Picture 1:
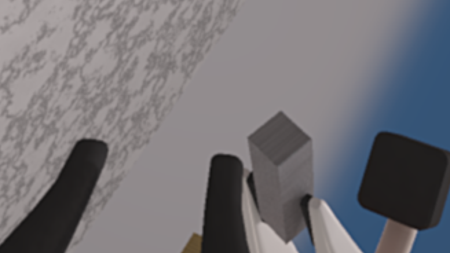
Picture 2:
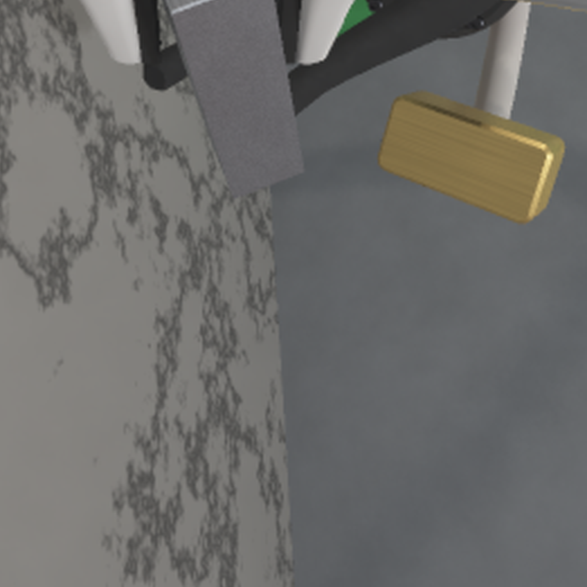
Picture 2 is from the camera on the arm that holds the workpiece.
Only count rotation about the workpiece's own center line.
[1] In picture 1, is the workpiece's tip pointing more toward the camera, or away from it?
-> Toward
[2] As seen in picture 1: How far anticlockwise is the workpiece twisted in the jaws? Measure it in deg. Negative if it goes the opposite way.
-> -19.4
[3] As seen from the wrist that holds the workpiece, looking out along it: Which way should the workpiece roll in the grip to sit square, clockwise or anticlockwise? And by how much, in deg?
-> Clockwise, 19.4°
